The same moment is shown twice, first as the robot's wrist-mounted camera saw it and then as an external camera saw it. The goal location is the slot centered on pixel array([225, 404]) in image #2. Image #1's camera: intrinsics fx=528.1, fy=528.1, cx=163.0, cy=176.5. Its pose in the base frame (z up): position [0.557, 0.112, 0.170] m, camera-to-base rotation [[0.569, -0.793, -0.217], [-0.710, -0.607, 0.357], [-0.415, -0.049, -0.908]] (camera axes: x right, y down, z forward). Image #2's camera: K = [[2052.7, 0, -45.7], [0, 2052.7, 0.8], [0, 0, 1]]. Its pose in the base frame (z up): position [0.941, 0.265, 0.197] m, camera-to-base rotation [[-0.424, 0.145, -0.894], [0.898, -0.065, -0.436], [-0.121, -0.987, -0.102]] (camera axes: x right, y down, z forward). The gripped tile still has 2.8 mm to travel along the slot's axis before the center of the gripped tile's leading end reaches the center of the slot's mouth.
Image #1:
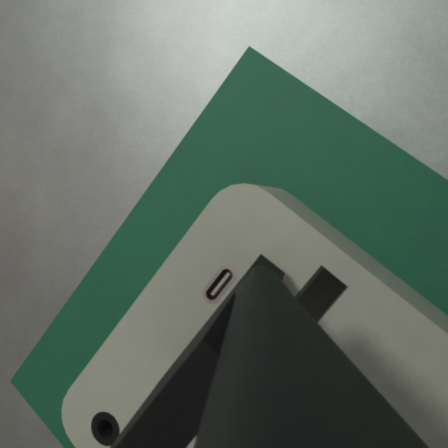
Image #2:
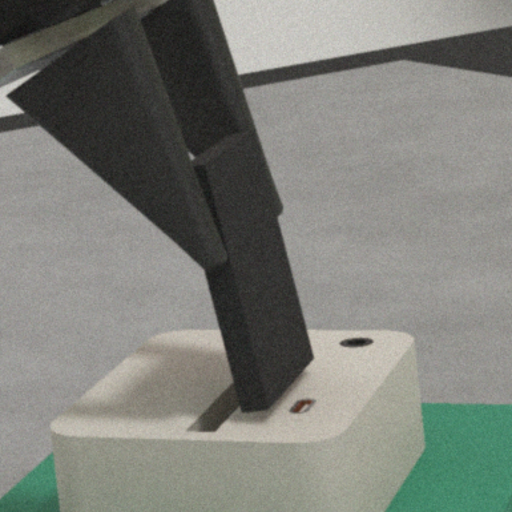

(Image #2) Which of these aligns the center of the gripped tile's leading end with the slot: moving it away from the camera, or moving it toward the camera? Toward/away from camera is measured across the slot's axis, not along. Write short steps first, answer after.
Image #2: leading end at (279, 385), slot at (225, 404)
Image #1: leading end at (222, 325), slot at (280, 340)
Let g be the gap along the axis, d the offset away from image #2's camera, and s the offset to the right in image #2
s ≈ 12.3 mm
In image #2 it looks 3.1 mm out along the axis: 0.95 g + 0.3 d = 3.1
In image #1 it looks 6.6 mm out along the axis: 0.31 g + 0.89 d + 0.34 s = 6.6
Solving: g = 2.7 mm, d = 1.8 mm
=> Toward

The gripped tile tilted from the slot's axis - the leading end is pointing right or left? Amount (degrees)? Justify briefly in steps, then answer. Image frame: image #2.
Leading end at (279, 385)
50 mm back along its center line: (222, 170)
If it were straight, that would be at (255, 166)
The difference has a component of 33.0 px left
At about 4.54 px/mm, that's 33.0 / 4.54 = 7.3 mm
Its rear end leans asin(7.3 / 50) = 8° that way, so its leading end points right
=> Right, 8°

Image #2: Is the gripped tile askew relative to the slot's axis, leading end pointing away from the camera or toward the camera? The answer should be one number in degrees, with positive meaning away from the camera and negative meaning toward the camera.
-3

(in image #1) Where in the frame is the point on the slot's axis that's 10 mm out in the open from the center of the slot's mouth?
(269, 351)

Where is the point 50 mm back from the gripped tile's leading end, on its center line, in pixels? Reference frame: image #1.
(148, 444)

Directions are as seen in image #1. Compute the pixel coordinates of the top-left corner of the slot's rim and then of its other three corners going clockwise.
(321, 265), (348, 287), (241, 411), (217, 388)

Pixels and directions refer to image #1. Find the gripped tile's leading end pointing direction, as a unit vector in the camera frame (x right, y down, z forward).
[0.30, -0.04, 0.95]

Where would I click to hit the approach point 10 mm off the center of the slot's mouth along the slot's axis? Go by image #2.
(221, 361)

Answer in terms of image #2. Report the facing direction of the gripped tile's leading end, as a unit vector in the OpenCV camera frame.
[0.26, 0.97, 0.03]

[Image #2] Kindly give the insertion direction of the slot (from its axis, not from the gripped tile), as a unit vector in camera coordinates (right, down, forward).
[0.12, 0.99, 0.10]

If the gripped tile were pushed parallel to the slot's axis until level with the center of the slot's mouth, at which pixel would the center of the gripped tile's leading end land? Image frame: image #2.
(280, 397)

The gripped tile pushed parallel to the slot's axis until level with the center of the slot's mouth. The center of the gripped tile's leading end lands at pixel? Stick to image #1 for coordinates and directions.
(226, 322)
